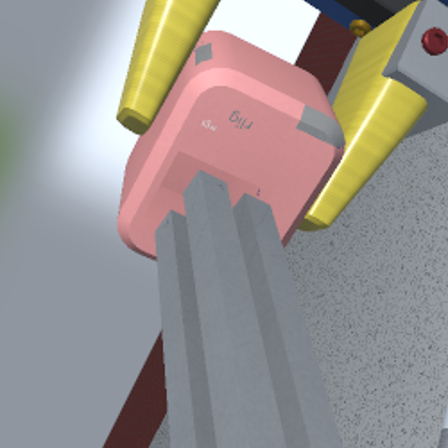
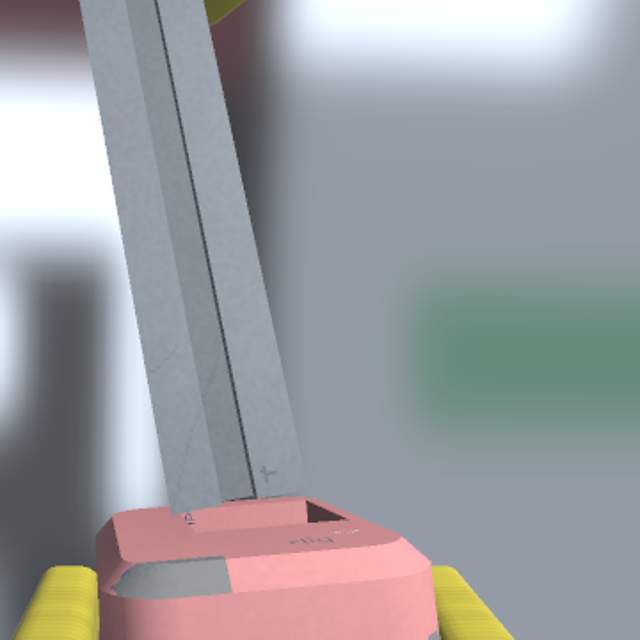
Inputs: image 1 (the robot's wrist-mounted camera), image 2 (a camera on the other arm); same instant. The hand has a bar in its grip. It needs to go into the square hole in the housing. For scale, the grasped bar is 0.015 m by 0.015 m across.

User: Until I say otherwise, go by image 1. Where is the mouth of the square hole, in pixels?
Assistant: (199, 207)
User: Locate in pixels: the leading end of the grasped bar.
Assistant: (212, 218)
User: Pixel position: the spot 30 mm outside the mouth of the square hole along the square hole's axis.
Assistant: (203, 303)
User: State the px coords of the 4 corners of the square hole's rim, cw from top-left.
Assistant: (178, 150), (262, 188), (219, 260), (138, 225)
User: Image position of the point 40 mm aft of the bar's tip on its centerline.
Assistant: (242, 383)
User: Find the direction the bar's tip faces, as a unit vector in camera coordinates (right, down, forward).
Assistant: [-0.07, -0.56, 0.83]
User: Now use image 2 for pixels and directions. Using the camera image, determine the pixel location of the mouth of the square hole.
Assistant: (256, 514)
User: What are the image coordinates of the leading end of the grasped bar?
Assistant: (234, 496)
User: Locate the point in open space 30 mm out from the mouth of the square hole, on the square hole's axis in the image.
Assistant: (234, 262)
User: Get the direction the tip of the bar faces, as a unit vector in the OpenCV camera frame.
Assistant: [0.18, 0.96, -0.20]
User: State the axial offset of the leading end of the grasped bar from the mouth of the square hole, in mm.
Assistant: 2.3 mm
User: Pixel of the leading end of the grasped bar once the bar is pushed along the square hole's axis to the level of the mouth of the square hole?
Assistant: (235, 516)
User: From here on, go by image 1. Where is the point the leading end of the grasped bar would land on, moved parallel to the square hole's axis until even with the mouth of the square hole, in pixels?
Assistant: (211, 212)
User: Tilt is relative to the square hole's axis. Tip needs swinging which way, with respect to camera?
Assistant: Away from the camera.
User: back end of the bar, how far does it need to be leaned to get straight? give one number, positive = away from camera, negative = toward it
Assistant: -6°
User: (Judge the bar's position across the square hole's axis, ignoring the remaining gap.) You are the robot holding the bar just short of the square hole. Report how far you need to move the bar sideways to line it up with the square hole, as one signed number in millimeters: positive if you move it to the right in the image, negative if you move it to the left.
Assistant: -2.2 mm
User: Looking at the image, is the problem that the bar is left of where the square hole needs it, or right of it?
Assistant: It's right of it.
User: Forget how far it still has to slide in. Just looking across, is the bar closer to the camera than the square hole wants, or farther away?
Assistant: farther away
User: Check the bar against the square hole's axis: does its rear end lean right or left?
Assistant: Right
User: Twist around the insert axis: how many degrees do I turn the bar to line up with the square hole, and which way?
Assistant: 6°, counterclockwise
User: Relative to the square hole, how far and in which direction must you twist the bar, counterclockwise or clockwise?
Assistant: Twist it 6° counterclockwise.
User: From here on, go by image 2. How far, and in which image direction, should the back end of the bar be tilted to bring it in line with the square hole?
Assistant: 7° to the right
